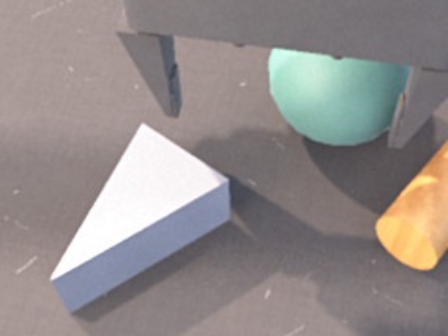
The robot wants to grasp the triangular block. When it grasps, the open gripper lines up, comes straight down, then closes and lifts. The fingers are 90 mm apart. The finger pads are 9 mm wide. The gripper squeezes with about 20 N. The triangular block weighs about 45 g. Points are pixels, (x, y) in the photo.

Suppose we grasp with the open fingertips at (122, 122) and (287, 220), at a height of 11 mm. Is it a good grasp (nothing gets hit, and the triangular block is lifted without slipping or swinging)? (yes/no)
no
